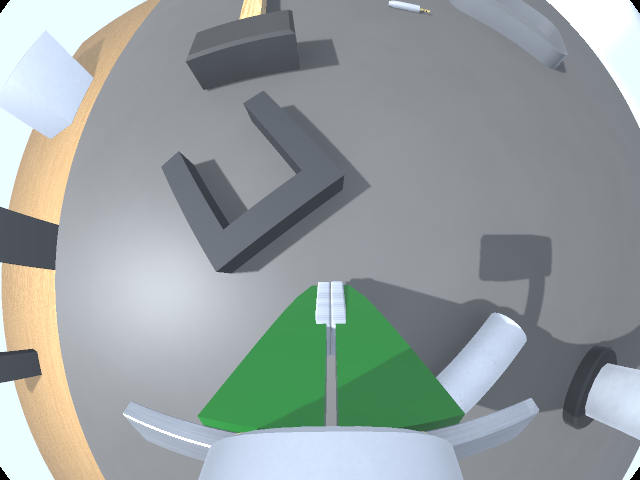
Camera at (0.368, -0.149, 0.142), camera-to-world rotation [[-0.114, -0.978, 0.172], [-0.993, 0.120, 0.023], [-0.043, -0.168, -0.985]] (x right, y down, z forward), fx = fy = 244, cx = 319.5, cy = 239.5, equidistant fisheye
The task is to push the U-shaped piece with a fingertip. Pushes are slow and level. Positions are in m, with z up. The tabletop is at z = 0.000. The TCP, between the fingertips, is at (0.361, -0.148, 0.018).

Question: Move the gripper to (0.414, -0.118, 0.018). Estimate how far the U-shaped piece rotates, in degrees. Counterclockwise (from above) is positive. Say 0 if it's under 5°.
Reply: 0
